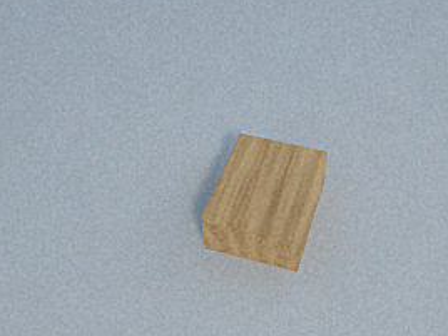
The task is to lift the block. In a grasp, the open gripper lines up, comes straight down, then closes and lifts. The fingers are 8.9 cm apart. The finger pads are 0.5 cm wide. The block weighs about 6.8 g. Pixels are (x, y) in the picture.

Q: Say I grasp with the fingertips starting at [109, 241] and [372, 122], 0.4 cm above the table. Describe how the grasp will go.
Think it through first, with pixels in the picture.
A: Way in: clear.
The fingers overlap it by 1.0 cm from their tips.
They only catch its edge, so the first finger pushes it aside.
Answer: A finger catches its edge, and pushes it aside.
